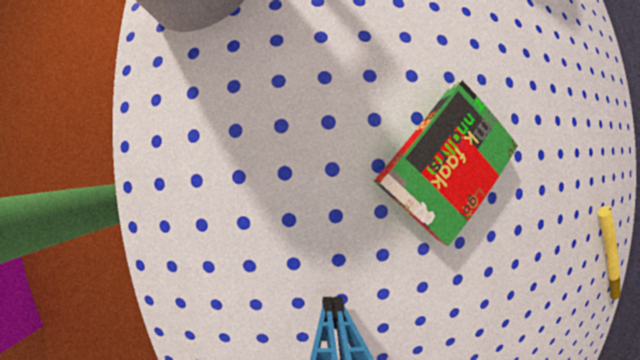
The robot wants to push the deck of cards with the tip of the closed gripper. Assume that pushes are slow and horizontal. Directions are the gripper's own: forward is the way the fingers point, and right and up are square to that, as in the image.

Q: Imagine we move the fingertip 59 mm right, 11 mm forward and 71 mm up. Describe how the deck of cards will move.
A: It slides along with almost no turn.
